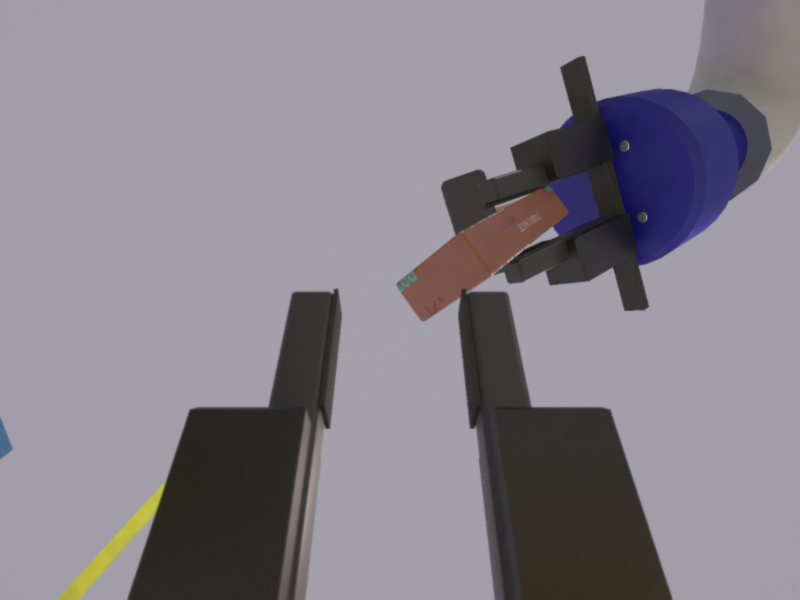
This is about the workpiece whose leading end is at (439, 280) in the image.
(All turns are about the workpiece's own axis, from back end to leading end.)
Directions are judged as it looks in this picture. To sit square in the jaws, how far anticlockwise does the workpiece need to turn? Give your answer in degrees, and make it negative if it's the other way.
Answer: -19.8
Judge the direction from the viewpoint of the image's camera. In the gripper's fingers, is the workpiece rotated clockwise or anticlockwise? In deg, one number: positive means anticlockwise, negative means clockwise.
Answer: 19.8
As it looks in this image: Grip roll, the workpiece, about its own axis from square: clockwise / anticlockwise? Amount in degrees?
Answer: Anticlockwise, 19.8 degrees
